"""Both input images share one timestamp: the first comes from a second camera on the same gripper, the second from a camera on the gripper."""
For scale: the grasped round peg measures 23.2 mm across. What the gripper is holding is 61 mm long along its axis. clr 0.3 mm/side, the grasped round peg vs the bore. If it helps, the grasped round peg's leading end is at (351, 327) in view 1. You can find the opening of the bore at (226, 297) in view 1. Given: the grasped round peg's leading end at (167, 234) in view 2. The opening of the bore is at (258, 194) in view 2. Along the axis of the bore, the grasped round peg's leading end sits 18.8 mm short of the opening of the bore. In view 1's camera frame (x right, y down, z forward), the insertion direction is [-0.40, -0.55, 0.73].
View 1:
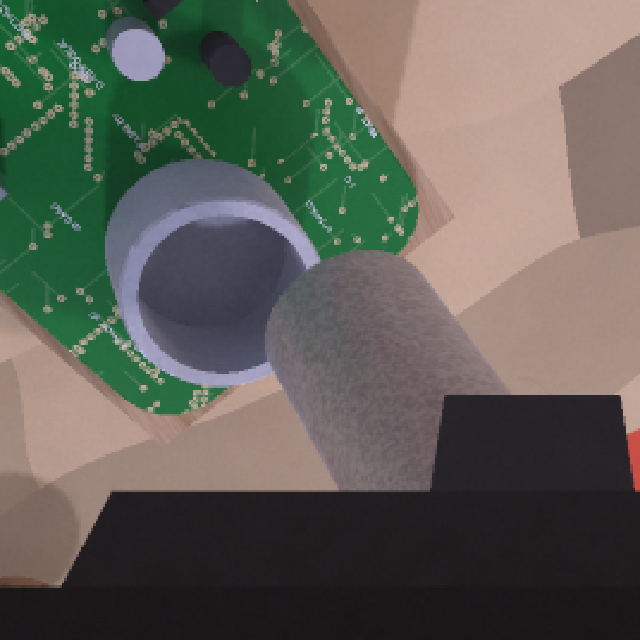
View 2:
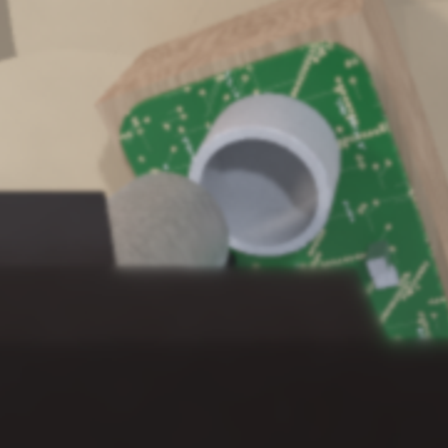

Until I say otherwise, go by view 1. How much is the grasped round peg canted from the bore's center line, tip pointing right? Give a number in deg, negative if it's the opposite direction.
-1
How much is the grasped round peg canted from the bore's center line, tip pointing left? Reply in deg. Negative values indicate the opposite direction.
1
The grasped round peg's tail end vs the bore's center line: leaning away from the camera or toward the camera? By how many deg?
Away, 12°
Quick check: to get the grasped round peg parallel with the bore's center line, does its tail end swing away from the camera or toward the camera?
Toward
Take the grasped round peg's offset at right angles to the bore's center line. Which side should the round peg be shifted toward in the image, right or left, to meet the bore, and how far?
Left, 12.6 mm
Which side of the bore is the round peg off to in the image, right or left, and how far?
Right, 12.6 mm
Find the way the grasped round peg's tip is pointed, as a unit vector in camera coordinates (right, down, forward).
[-0.46, -0.67, 0.58]
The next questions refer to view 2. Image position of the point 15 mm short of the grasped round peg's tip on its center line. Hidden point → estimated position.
(137, 263)
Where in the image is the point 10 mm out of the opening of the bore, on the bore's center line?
(247, 219)
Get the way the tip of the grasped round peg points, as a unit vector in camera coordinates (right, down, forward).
[0.46, -0.37, 0.80]
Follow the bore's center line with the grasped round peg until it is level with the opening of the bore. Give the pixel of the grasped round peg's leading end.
(194, 186)
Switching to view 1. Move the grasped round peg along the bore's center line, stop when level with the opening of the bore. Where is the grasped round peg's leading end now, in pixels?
(314, 272)
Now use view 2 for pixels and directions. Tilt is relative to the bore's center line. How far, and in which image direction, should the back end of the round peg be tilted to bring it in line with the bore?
7° to the right
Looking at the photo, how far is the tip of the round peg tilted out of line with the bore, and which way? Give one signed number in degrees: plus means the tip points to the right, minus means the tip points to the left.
7°
